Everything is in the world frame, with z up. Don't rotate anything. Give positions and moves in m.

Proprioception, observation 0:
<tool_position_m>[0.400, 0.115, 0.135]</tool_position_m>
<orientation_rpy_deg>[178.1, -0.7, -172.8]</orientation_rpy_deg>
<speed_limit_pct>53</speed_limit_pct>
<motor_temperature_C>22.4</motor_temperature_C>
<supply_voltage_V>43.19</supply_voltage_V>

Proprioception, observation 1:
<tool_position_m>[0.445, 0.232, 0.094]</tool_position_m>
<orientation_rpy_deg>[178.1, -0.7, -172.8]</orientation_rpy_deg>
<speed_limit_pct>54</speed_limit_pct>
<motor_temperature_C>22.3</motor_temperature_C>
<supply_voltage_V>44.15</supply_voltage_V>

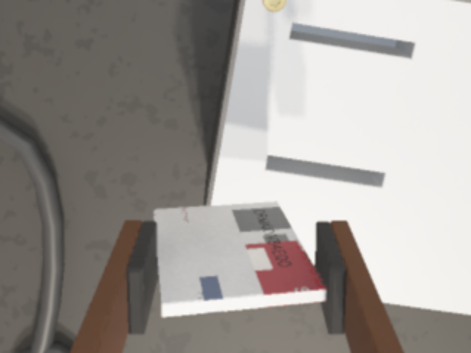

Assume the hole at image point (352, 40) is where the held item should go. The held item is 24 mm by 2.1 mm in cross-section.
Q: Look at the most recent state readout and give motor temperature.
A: 22.3 C
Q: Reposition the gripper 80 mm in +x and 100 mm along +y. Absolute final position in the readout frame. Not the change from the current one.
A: [0.525, 0.332, 0.094]
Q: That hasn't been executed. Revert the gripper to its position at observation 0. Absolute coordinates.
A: [0.400, 0.115, 0.135]
